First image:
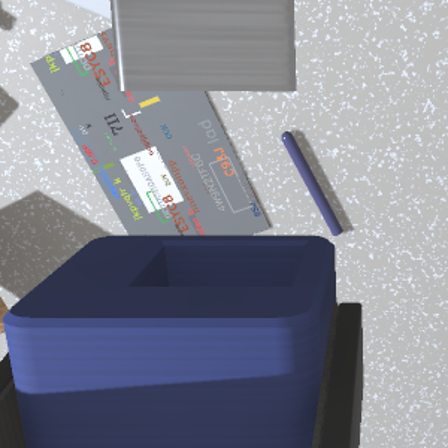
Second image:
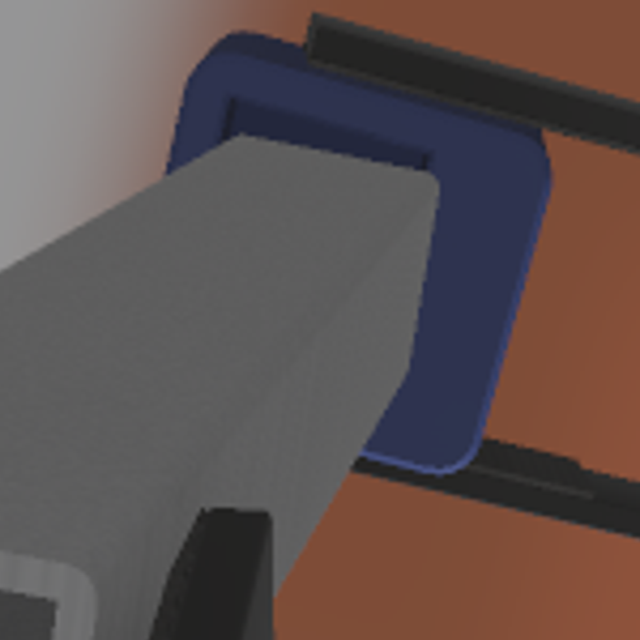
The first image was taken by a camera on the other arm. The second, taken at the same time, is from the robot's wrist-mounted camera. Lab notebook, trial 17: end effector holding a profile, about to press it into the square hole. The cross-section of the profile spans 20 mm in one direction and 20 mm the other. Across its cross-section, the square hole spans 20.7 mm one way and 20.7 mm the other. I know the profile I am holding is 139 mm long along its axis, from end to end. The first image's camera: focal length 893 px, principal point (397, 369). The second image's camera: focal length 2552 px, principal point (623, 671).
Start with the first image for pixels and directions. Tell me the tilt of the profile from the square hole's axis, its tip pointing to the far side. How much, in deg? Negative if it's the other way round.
-5.7
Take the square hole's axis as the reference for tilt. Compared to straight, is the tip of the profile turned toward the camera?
Yes
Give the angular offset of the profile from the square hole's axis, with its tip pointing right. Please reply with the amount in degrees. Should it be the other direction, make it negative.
-1.5
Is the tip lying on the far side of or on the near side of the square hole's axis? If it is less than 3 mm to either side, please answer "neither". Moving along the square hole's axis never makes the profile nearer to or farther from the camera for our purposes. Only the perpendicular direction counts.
neither
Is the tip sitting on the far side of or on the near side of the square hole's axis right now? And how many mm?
2.4 mm to the near side
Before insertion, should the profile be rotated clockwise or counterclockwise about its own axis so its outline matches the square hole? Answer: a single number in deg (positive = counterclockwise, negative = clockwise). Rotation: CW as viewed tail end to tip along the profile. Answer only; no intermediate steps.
-5.1
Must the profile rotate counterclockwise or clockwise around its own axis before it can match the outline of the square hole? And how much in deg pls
5.1° clockwise
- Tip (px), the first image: (214, 90)
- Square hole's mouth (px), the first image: (221, 261)
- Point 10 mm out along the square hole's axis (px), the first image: (215, 188)
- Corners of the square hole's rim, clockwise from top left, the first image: (164, 241), (304, 241), (288, 285), (124, 285)
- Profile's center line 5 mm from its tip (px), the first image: (212, 48)
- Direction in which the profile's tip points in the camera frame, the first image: [-0.01, 0.95, 0.30]
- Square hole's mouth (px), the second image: (305, 226)
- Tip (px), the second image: (318, 259)
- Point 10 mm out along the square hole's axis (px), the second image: (300, 243)
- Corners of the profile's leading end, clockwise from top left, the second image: (229, 132), (441, 175), (405, 384), (198, 342)
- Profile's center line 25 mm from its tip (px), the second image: (275, 303)
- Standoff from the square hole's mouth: 22.6 mm
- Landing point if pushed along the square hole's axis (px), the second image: (329, 219)
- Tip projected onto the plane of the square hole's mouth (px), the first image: (228, 266)
